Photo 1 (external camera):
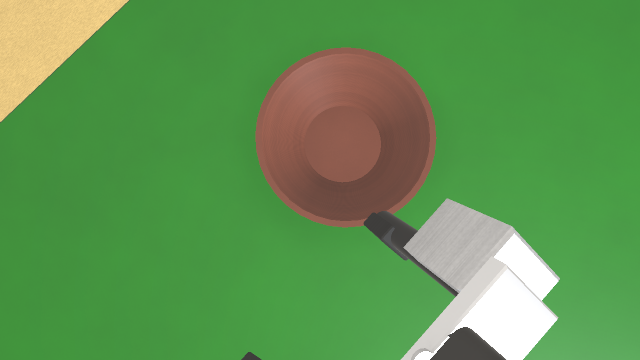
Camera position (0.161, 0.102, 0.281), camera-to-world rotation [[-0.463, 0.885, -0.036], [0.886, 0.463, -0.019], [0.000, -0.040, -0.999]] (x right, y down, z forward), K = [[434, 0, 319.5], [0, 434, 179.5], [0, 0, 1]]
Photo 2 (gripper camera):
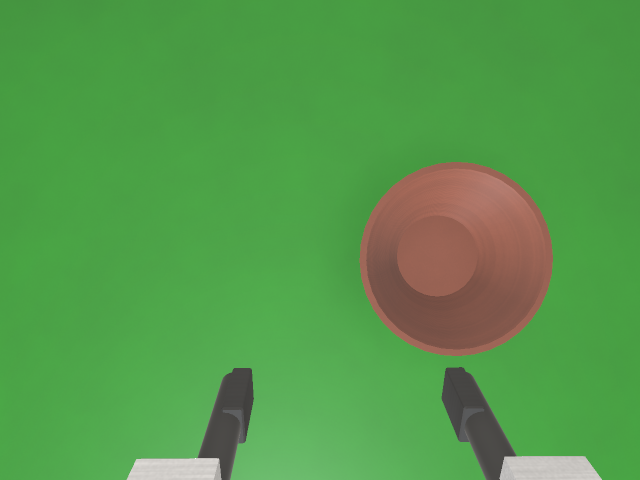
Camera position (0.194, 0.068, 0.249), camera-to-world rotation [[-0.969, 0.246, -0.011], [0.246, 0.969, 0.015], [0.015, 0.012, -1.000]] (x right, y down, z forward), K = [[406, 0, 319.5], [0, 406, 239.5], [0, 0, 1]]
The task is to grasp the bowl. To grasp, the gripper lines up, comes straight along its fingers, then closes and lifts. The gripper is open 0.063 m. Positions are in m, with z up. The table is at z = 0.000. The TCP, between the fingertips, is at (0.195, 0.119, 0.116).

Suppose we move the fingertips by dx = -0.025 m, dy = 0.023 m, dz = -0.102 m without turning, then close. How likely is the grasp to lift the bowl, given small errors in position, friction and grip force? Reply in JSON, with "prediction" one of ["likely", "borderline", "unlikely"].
{"prediction": "unlikely"}

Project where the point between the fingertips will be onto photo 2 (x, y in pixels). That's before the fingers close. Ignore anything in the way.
(383, 347)

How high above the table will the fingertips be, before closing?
0.013 m

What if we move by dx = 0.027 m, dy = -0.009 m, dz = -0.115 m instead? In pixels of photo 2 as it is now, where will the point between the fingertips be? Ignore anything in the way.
(285, 311)

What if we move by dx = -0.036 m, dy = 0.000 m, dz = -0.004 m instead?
(448, 352)
